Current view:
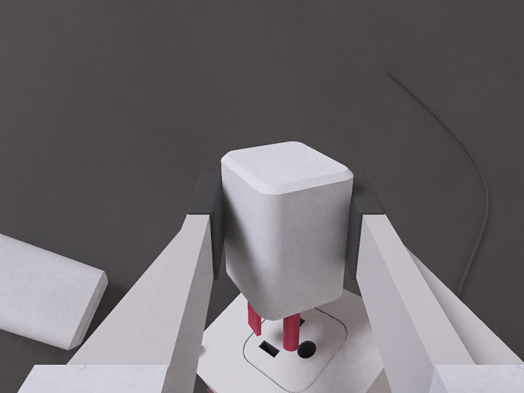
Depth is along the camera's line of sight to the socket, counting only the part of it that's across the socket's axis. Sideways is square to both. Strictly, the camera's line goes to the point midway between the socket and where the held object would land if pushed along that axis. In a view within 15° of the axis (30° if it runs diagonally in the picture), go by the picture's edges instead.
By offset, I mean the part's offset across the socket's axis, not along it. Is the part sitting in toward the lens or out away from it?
in
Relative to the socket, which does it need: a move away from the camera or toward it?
away
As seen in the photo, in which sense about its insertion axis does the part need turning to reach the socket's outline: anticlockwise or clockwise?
anticlockwise
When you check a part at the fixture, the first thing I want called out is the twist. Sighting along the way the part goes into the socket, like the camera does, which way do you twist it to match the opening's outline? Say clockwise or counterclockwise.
counterclockwise
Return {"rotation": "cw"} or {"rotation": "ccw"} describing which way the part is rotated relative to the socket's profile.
{"rotation": "cw"}
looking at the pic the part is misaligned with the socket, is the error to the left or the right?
to the left
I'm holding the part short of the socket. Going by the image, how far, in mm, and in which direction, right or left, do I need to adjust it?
2.1 mm, right
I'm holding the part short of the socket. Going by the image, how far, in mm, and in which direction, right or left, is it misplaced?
2.1 mm, left
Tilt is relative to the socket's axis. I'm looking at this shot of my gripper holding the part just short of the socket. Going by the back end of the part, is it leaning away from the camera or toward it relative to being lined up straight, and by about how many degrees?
Away from the camera, 2°
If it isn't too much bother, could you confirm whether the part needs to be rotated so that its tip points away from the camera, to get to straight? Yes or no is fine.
Yes
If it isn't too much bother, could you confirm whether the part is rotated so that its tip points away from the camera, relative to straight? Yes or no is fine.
No
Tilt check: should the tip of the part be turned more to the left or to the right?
right
